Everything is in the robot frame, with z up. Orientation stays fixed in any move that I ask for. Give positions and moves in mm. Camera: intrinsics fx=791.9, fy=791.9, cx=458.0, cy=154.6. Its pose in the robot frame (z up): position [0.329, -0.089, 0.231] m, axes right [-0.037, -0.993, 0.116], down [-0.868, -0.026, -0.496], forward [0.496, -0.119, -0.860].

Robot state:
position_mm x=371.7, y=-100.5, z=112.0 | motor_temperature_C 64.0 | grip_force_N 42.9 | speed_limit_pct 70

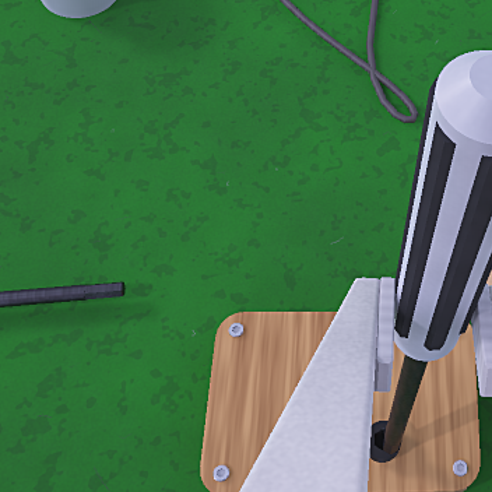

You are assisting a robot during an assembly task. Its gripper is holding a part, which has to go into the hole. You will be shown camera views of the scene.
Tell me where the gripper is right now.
x=371.7, y=-100.5, z=112.0
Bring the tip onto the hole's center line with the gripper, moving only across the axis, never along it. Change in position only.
x=1.7, y=1.9, z=0.0
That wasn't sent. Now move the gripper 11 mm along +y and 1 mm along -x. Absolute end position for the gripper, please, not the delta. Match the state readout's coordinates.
x=370.7, y=-89.5, z=112.0
